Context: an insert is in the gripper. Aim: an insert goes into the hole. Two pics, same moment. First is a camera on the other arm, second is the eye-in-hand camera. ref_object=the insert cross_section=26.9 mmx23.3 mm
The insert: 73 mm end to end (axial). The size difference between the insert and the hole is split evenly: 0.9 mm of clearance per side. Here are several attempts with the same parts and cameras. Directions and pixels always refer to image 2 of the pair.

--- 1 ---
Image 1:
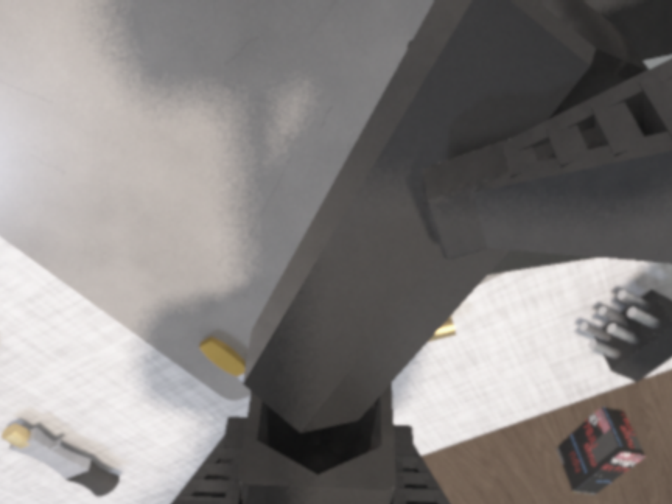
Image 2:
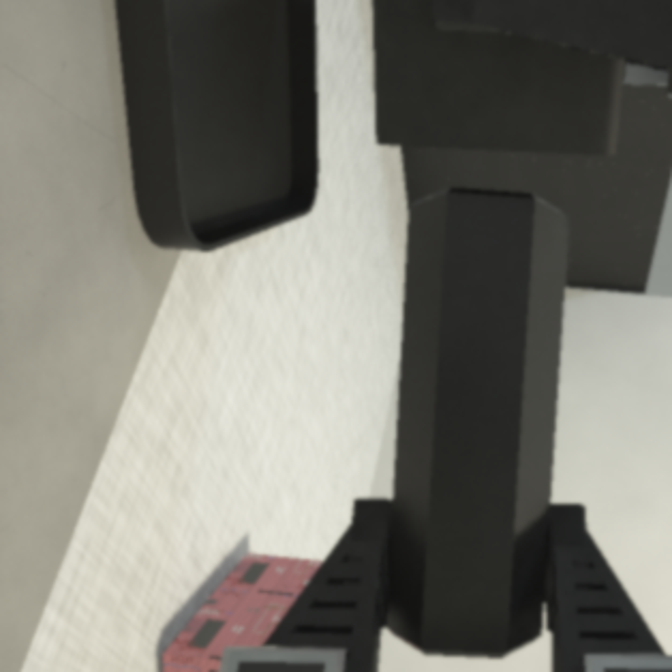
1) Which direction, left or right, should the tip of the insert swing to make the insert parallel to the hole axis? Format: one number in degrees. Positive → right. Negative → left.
-1
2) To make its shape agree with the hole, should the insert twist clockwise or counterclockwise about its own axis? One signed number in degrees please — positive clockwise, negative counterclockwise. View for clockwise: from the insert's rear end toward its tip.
0
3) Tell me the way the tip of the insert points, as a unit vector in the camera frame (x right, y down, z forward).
[0.06, -1.00, -0.06]

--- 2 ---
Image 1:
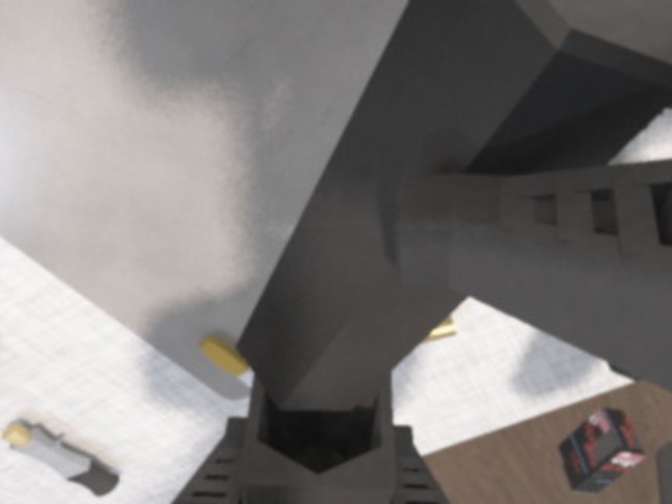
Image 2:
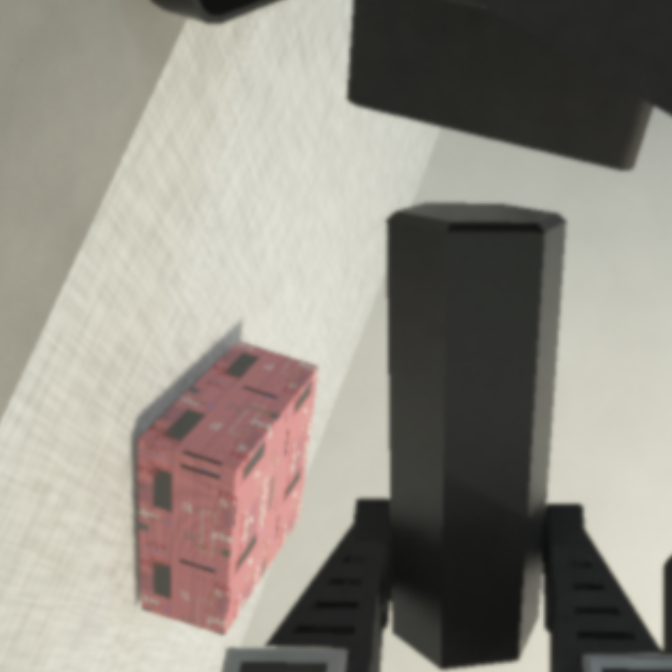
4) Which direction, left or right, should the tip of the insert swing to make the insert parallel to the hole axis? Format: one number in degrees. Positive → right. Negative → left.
10
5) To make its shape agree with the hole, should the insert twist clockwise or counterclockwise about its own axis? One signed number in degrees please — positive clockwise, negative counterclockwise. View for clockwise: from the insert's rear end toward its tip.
-17
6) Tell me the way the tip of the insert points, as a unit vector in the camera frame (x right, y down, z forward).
[0.04, -0.92, -0.39]

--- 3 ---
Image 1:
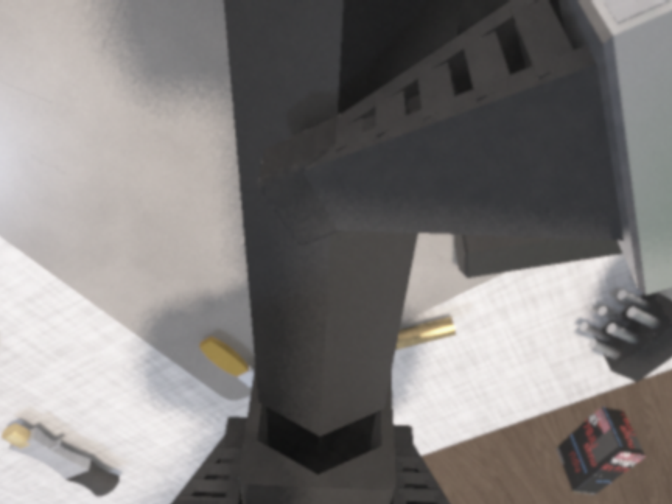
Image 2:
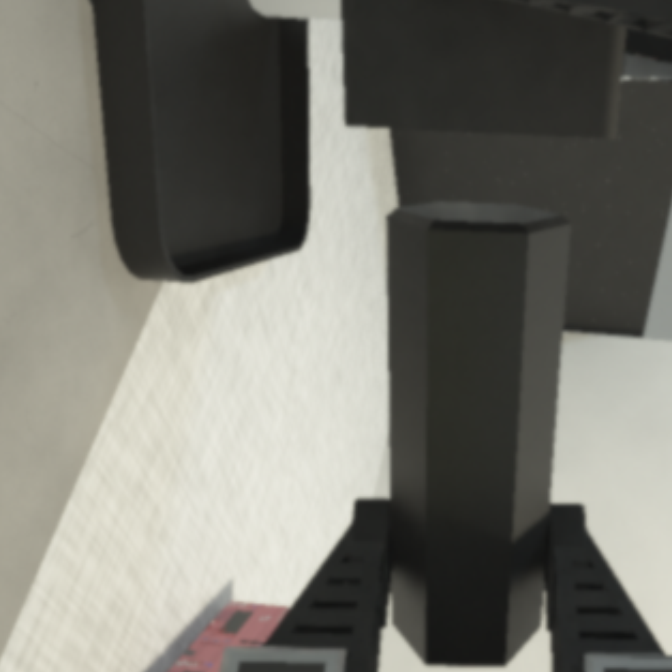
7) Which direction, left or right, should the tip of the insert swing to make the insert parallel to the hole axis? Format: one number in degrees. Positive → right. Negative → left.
0
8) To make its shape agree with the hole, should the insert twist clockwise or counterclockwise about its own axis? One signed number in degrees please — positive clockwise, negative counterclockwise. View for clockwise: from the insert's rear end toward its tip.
0
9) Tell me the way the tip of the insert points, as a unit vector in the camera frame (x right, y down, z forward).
[0.04, -0.92, -0.39]

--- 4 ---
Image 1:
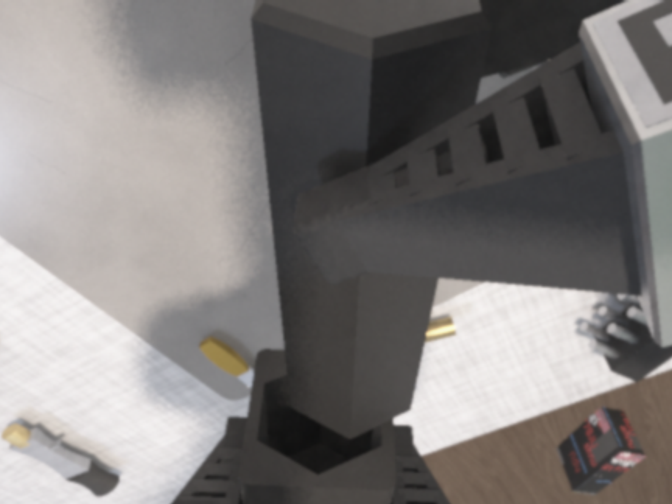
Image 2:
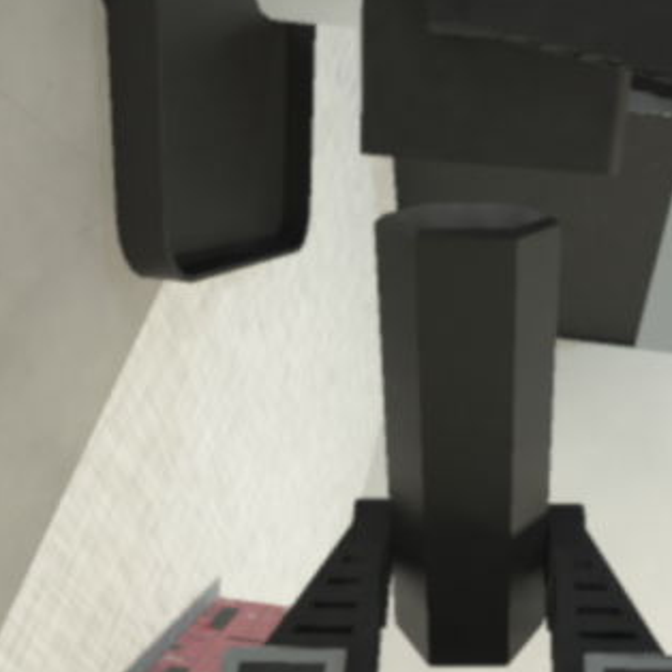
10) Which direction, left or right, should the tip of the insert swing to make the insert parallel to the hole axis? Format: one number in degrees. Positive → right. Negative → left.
4
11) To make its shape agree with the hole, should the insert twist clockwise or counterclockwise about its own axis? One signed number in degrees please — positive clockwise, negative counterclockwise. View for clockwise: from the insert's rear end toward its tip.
0
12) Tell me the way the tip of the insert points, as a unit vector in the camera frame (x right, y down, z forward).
[0.01, -0.90, -0.43]

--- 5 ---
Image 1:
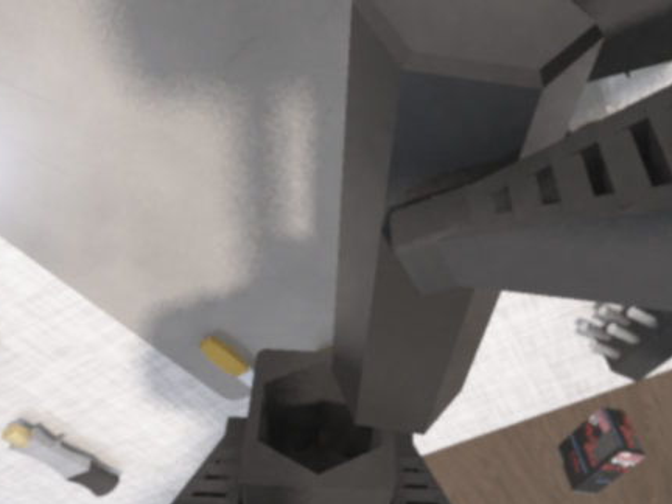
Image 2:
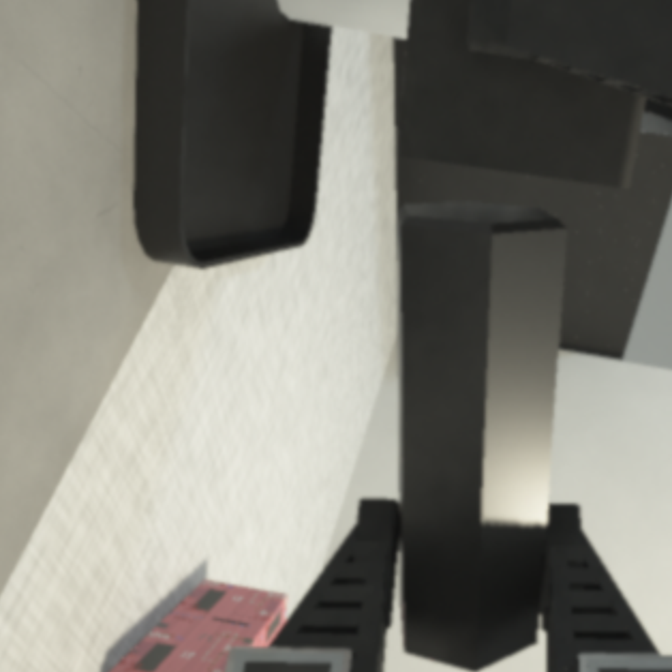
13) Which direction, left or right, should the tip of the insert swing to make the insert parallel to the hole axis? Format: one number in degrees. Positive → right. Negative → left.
5
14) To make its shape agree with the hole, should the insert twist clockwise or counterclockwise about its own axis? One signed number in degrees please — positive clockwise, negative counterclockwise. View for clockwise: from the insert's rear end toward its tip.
22
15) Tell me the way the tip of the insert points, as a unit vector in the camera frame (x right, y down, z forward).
[0.04, -0.92, -0.39]

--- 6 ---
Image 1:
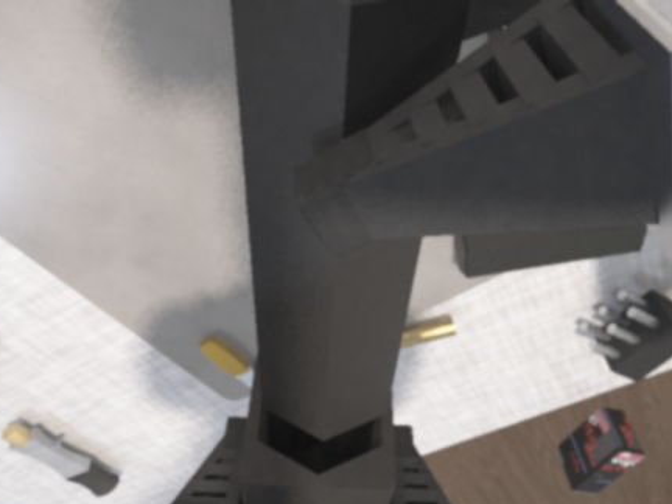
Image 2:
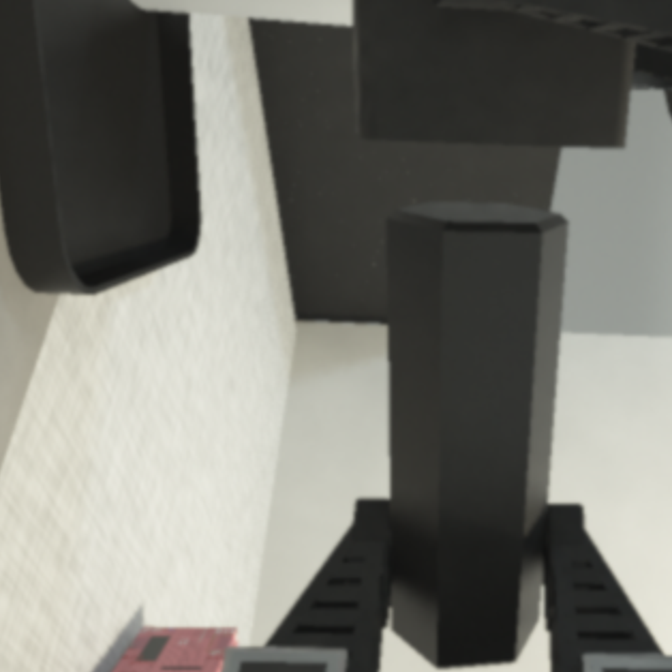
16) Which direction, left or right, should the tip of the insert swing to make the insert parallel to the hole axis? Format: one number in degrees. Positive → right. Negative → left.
0
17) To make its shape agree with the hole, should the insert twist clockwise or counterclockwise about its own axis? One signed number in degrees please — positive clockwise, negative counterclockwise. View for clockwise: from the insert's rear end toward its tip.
0
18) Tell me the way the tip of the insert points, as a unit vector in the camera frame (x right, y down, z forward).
[0.05, -0.92, -0.39]
